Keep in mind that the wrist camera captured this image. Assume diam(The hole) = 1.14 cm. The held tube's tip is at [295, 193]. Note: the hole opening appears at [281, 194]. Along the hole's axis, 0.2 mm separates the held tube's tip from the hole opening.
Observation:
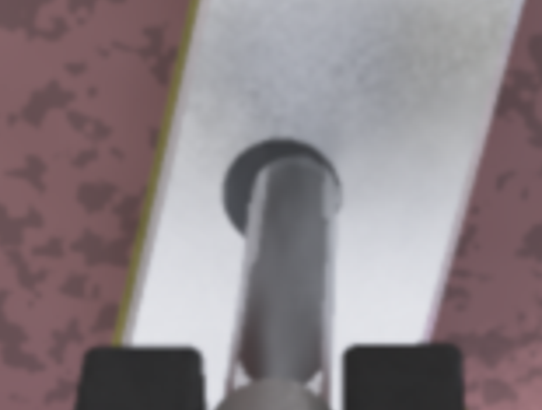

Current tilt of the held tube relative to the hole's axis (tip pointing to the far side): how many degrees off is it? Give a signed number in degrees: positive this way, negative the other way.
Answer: 0

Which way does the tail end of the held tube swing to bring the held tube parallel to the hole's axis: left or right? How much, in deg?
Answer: 0°

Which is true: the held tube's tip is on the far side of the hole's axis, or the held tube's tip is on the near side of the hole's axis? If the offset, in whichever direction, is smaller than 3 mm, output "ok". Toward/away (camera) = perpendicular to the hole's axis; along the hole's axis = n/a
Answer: ok

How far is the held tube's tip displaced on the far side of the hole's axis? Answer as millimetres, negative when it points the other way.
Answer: -0.4

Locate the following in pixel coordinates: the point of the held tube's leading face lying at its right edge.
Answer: [334, 197]

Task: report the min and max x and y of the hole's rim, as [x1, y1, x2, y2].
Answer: [221, 138, 341, 250]

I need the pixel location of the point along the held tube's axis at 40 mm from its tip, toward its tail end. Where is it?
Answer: [279, 378]

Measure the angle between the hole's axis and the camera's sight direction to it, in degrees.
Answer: 21°

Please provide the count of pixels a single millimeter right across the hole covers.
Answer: 10.6

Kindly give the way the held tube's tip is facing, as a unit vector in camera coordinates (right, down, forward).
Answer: [-0.01, -0.28, 0.96]

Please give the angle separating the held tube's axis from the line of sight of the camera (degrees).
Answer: 20°

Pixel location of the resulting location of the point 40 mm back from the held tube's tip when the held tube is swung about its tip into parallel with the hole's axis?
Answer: [277, 378]

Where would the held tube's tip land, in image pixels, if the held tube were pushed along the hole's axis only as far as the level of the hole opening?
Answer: [295, 192]
